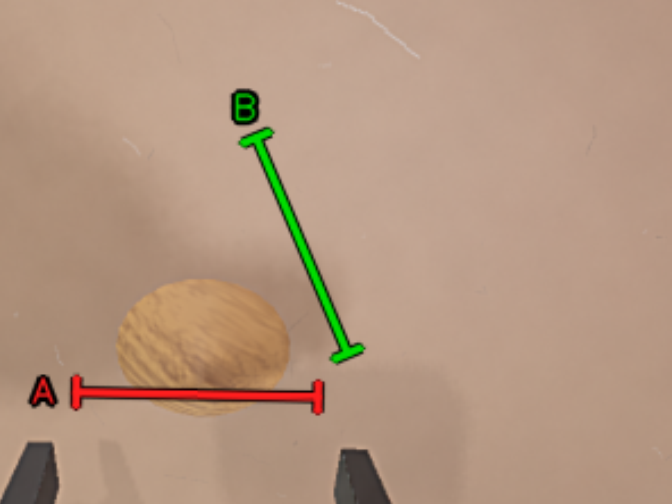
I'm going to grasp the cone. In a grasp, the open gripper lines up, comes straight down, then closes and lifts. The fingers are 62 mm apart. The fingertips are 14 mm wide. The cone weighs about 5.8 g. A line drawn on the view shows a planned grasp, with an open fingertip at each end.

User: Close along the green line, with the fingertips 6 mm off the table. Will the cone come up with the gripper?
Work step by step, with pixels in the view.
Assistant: Open fingertips: (256, 137) and (347, 353)
Way in: clear.
Between the pads: nothing. They close 13 mm to the side of it.
Answer: No.
